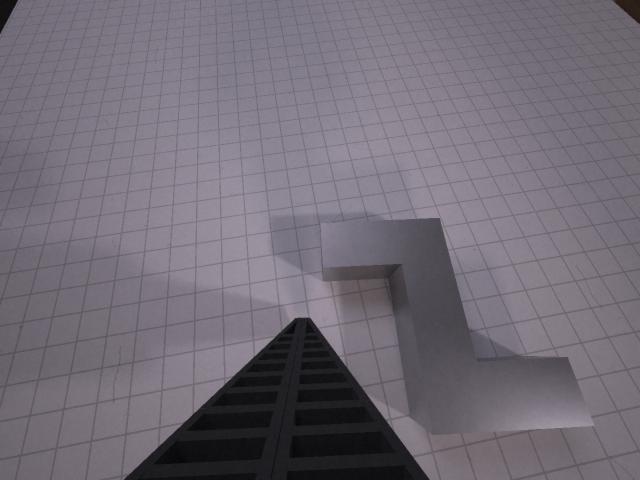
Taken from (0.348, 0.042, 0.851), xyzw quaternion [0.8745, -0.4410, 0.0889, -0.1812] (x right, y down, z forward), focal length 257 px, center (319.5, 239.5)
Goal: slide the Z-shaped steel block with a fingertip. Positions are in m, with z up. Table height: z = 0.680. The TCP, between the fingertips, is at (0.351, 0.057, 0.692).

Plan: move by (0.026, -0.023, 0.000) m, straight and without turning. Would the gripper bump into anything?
No.
